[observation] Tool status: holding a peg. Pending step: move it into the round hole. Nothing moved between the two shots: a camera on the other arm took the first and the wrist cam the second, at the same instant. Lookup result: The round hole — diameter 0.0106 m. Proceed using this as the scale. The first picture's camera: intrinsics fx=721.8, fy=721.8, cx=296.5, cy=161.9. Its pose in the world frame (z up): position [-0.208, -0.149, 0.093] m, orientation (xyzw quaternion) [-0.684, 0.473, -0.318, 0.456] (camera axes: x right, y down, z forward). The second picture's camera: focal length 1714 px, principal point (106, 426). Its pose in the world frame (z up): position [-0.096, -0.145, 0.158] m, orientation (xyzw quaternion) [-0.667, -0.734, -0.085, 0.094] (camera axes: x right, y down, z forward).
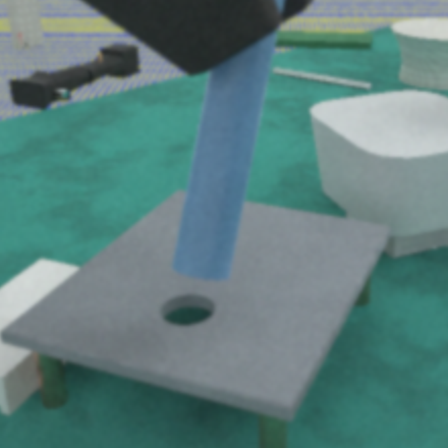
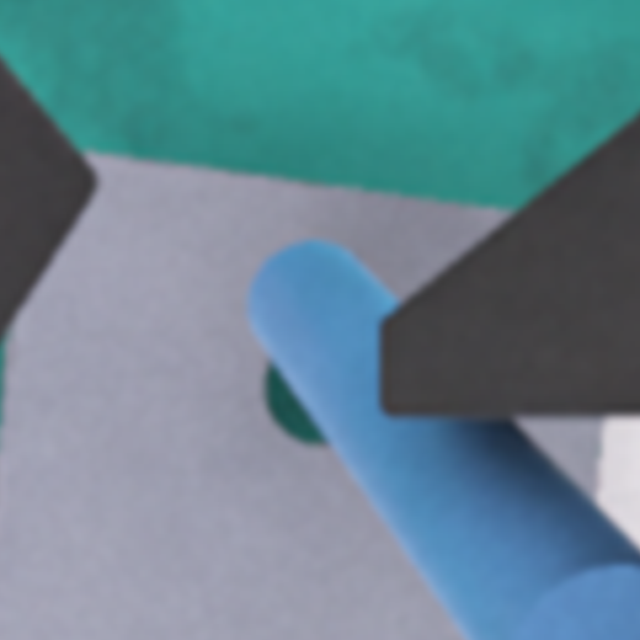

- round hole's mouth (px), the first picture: (187, 309)
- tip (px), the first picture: (200, 272)
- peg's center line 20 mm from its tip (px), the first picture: (222, 160)
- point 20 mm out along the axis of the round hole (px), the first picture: (181, 217)
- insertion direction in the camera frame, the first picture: [0.00, 0.92, 0.38]
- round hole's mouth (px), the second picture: (318, 387)
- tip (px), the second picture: (308, 301)
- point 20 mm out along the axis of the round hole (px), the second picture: (412, 381)
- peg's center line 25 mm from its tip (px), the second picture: (398, 409)
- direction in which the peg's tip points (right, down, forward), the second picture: [-0.14, -0.36, 0.92]
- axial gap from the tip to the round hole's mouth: 13.3 mm
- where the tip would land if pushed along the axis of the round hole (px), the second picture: (254, 311)
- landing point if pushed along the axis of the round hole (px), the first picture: (204, 334)
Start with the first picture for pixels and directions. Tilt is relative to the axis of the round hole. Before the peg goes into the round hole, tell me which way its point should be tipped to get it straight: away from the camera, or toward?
Away
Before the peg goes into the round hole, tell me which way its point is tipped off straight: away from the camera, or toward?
Toward
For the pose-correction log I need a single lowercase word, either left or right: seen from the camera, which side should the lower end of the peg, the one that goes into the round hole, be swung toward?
right
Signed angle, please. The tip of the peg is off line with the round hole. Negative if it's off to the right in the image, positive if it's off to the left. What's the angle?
14°
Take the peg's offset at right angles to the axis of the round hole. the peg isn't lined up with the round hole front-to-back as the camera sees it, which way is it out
forward, toward the camera
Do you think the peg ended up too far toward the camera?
Yes
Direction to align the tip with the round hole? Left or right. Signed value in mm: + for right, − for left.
-2.8
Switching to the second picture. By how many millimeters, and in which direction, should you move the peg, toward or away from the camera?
5.2 mm away from the camera
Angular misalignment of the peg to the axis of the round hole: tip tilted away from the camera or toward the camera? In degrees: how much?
9° away
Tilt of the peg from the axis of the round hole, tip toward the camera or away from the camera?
away
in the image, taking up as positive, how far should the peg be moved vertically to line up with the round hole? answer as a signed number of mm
-7.5 mm
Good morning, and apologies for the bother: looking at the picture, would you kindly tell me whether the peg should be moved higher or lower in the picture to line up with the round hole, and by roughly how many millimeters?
Lower, by 7.5 mm
